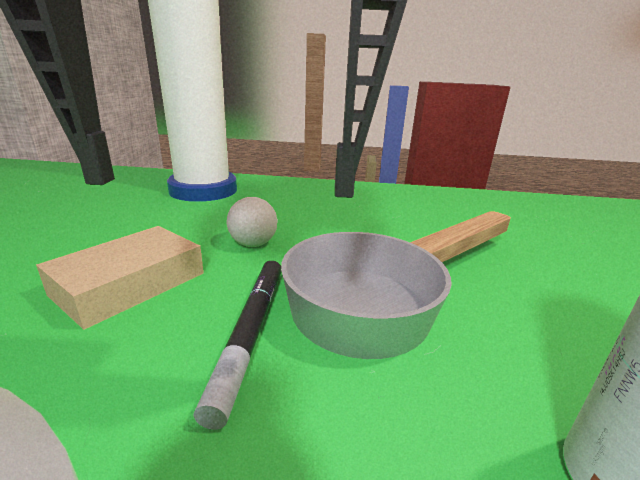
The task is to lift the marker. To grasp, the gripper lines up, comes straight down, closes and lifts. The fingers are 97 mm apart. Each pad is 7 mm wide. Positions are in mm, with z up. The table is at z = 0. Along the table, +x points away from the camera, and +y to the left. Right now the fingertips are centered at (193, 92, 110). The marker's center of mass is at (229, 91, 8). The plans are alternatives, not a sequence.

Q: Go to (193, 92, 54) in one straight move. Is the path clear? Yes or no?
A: Yes

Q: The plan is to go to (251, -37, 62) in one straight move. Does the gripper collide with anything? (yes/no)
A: no

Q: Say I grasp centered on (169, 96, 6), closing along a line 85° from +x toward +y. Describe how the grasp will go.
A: It's held firmly, and lifts cleanly.

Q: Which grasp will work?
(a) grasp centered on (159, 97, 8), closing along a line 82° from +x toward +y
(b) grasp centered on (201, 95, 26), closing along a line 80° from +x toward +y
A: (a)

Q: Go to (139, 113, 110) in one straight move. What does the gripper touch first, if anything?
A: Nothing
